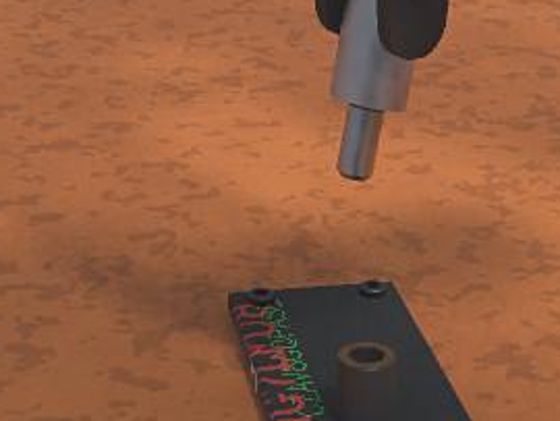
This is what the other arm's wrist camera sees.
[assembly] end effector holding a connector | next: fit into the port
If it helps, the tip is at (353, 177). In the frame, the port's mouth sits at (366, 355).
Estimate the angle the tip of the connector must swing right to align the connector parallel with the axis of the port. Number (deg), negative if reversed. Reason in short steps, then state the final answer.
Tip at (353, 177)
10 mm back along its center line: (366, 108)
If it were straight, that would be at (354, 109)
The difference has a component of 11.6 px right
At about 6.88 px/mm, that's 11.6 / 6.88 = 1.7 mm
Its back end leans asin(1.7 / 10) = 10° that way, so its tip points left
So: 10
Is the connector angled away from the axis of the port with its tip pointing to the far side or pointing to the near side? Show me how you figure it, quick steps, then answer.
Tip at (353, 177)
10 mm back along its center line: (366, 108)
If it were straight, that would be at (354, 109)
The difference has a component of 3.4 px to the far side
At about 2.2 px/mm, that's 3.4 / 2.2 = 1.5 mm
Its back end leans asin(1.5 / 10) = 9° that way, so its tip points to the near side
So: near side
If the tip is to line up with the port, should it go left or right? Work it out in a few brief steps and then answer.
Tip at (353, 177), port at (366, 355)
Gap along the axis ≈ 28.6 mm
Pushed straight in, it lands at (349, 351)
Its miss has a component of 17.3 px left
Scale that way ≈ 6.22 px/mm
Offset = 17.3 / 6.22 = 2.8 mm
So: right
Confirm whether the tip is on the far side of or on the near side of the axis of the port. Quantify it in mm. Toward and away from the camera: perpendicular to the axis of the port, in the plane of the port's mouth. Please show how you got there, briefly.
Tip at (353, 177), port at (366, 355)
Gap along the axis ≈ 28.6 mm
Pushed straight in, it lands at (349, 351)
Its miss has a component of 3.1 px to the far side
Scale that way ≈ 2.84 px/mm
Offset = 3.1 / 2.84 = 1.1 mm
So: far side, 1.1 mm
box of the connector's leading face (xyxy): [340, 174, 365, 181]
